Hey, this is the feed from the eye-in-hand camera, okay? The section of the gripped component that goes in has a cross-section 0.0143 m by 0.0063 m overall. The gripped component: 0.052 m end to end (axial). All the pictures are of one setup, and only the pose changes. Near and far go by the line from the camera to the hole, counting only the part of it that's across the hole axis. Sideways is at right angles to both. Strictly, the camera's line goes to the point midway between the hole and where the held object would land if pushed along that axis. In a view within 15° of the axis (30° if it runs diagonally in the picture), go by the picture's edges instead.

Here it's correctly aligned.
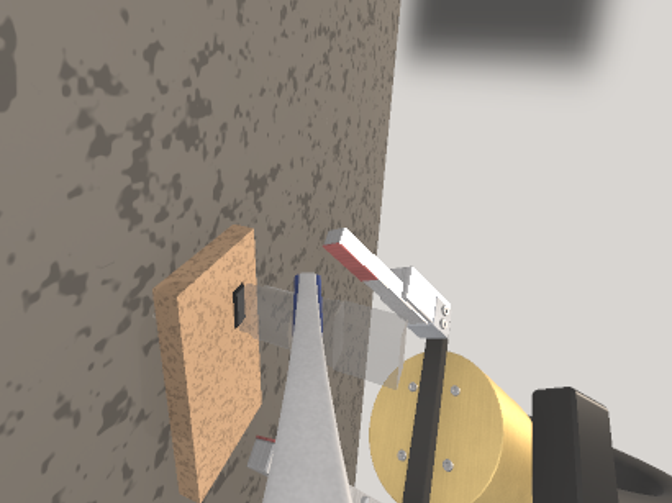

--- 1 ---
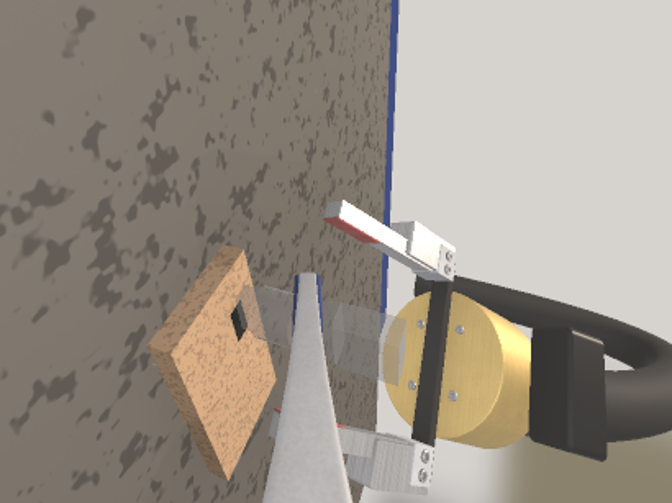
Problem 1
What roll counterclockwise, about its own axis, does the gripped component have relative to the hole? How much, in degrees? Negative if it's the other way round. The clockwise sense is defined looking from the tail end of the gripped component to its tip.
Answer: -1
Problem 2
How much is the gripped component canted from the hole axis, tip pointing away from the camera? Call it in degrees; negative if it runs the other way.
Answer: 0
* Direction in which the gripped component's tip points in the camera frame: [-0.92, -0.12, 0.37]
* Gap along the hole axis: 3.2 mm

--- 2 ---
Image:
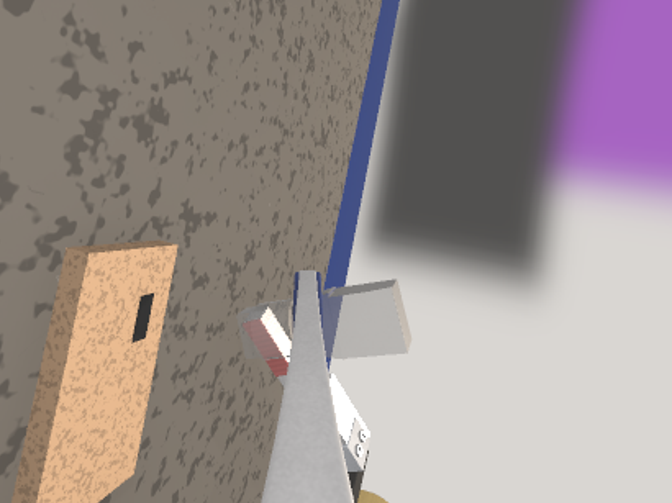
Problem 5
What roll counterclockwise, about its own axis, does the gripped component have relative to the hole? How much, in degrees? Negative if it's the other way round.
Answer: 9
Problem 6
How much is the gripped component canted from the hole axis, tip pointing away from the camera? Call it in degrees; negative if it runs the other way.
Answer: 11
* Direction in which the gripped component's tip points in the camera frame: [-0.91, 0.24, 0.34]
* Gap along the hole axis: 30.2 mm

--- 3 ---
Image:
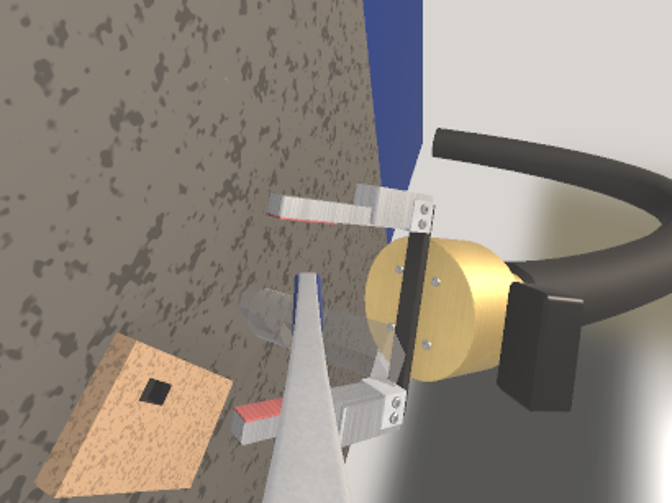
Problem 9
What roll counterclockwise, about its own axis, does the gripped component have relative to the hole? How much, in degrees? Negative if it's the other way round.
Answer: -10
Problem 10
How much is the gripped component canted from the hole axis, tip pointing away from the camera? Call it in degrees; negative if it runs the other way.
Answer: 11
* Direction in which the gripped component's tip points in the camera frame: [-0.83, -0.06, 0.55]
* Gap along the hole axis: 20.6 mm

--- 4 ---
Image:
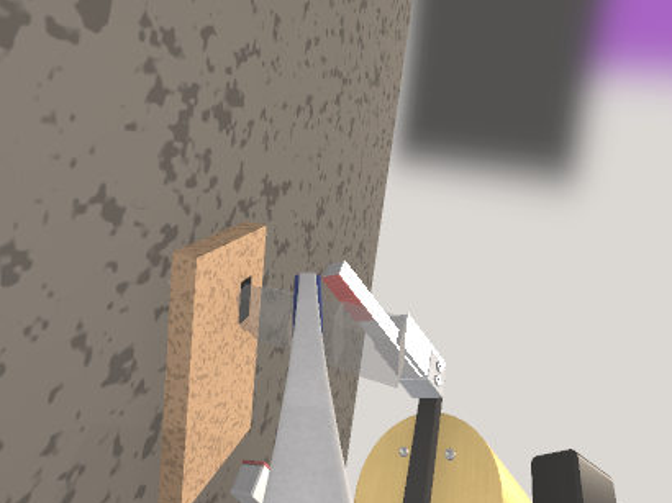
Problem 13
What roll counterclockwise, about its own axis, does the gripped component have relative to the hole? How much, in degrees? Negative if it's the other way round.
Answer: 21
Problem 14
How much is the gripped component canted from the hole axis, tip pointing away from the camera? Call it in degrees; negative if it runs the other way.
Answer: 0
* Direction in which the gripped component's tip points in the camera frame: [-0.92, -0.12, 0.37]
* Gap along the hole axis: 0.1 mm

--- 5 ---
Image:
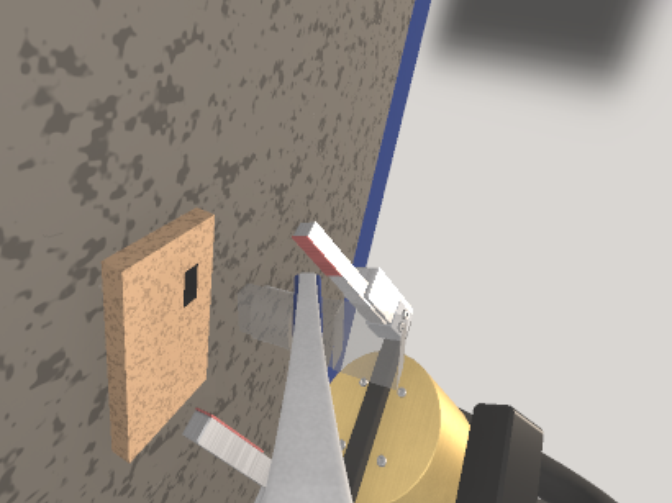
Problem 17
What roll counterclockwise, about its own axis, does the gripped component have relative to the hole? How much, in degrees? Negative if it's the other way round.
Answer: 0
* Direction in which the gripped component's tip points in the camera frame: [-0.92, -0.12, 0.37]
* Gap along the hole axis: 20.4 mm

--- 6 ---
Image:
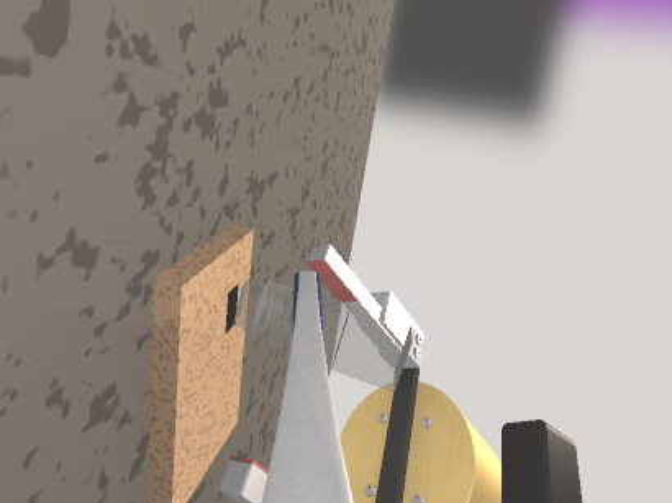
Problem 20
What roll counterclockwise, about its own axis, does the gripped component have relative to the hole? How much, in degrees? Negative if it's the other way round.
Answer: 1
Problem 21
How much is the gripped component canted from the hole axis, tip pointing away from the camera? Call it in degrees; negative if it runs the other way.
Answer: -11
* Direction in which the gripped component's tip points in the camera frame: [-0.95, -0.28, 0.14]
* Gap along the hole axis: 2.1 mm

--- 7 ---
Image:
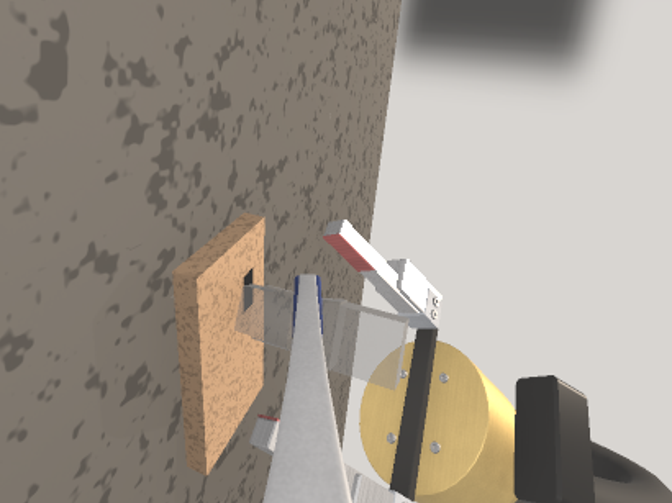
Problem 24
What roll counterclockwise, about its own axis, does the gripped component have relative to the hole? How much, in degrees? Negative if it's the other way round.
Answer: -28
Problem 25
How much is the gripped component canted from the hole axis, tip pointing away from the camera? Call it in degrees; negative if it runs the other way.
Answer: 2
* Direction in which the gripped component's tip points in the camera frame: [-0.92, -0.12, 0.37]
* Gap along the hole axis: 2.3 mm
